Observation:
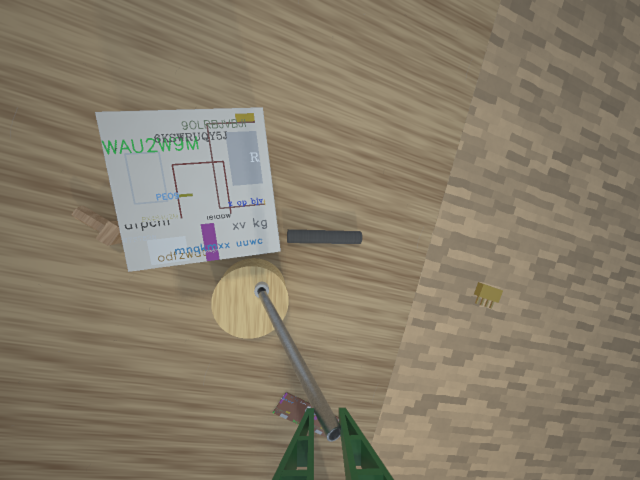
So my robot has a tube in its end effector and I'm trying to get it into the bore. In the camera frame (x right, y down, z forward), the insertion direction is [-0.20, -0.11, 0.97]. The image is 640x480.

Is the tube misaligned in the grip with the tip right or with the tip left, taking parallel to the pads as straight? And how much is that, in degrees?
left, 24°
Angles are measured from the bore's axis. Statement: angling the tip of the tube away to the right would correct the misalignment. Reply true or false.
true
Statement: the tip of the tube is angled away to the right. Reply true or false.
false
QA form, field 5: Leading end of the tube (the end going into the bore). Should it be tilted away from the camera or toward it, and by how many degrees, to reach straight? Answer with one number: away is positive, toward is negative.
9°
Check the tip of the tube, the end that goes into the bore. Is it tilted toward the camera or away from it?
Toward the camera
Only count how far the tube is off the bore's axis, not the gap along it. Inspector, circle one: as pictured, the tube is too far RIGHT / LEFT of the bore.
Right
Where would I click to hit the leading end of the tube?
(262, 294)
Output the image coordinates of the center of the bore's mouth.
(261, 291)
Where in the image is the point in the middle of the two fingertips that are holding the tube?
(326, 413)
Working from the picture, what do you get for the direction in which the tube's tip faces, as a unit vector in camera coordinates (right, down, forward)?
[-0.43, -0.27, 0.86]
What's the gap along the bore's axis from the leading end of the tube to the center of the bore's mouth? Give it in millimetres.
Unclear from this far: about 3 to 28 mm. A closer look would help.
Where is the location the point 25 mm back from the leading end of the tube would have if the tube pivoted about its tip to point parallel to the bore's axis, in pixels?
(262, 305)
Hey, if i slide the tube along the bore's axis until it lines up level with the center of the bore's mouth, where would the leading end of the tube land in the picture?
(263, 291)
